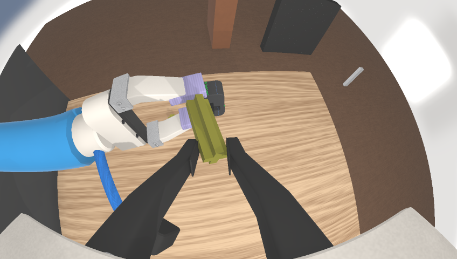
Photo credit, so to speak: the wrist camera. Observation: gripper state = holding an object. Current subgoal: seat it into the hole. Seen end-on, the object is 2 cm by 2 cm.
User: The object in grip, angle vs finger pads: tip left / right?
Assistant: Left

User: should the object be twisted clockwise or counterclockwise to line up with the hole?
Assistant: counterclockwise

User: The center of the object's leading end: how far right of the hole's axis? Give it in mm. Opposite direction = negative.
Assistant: -13

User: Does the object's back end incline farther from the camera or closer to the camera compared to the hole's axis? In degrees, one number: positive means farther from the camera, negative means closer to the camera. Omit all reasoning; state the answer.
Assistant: -2.0

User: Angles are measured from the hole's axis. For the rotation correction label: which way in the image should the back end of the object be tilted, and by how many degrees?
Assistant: Left, 11.1°

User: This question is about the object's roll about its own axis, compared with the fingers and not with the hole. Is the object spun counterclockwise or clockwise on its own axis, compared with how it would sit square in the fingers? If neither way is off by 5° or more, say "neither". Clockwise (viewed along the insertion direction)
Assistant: Clockwise

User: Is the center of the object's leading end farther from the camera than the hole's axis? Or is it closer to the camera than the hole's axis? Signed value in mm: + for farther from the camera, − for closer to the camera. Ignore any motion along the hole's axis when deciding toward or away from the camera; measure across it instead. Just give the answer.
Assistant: -29

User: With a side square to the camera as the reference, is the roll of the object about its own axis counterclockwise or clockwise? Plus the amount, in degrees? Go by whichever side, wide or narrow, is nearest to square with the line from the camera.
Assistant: Clockwise, 22.8°

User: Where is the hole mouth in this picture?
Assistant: (210, 109)

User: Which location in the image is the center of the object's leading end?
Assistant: (196, 101)

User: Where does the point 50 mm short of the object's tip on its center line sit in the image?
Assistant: (213, 150)

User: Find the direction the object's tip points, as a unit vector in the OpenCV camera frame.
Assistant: [-0.35, -0.83, 0.44]

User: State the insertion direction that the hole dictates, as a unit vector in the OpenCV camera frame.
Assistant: [-0.16, -0.88, 0.44]

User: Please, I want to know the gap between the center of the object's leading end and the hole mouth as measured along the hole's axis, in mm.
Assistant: 10 mm

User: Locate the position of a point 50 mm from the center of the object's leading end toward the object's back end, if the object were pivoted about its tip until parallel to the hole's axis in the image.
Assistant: (201, 154)

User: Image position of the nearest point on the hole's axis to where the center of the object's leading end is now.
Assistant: (211, 116)
